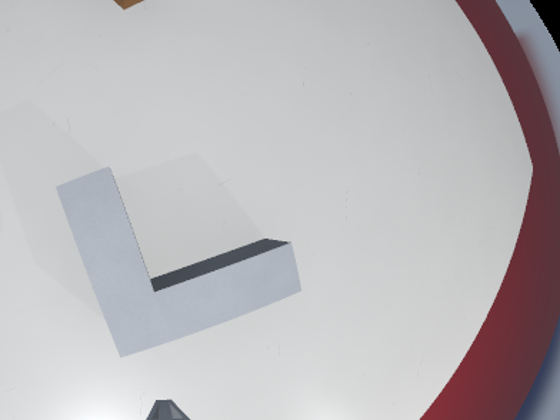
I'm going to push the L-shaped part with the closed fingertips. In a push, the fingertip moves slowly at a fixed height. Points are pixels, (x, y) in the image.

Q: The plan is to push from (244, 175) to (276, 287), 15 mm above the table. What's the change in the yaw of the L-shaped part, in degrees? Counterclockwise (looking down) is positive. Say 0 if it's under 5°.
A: -22

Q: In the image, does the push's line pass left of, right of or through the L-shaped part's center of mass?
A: Right of it

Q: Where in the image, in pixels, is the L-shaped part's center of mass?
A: (167, 272)

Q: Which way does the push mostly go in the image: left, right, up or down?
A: down
